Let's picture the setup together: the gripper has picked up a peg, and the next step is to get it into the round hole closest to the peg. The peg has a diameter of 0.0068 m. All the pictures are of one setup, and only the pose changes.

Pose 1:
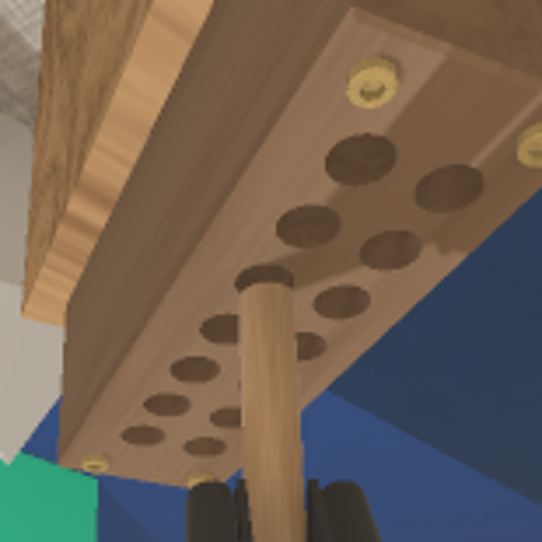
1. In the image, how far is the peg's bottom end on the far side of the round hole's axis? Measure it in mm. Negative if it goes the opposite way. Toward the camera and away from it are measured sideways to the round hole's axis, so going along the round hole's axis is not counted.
-0.1
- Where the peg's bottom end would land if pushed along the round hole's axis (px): [265, 282]
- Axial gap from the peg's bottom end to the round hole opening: 1.7 mm

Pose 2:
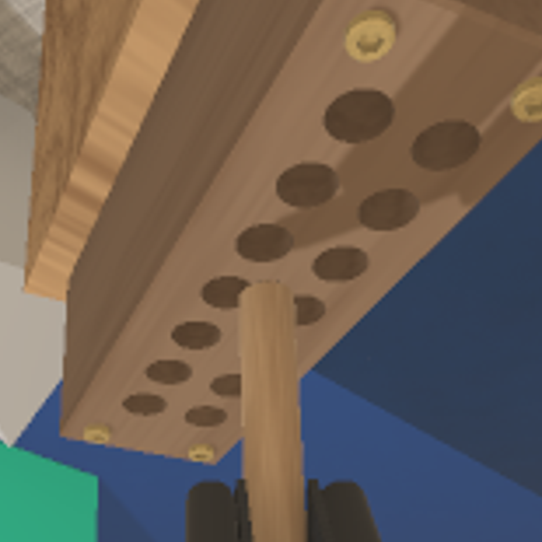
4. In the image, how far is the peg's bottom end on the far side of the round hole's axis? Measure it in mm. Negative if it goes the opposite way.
0.0
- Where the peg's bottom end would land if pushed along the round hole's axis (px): [264, 243]
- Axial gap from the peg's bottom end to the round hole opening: 7.5 mm

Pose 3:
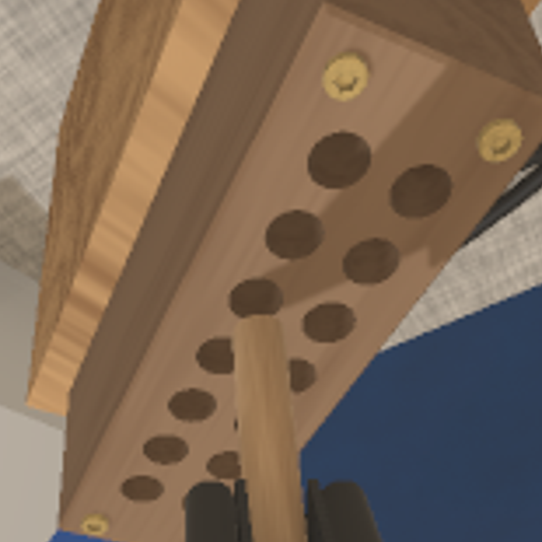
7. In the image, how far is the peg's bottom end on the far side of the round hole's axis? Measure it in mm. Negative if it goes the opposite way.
0.0
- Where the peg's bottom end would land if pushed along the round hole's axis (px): [255, 300]
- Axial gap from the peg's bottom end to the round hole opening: 5.8 mm
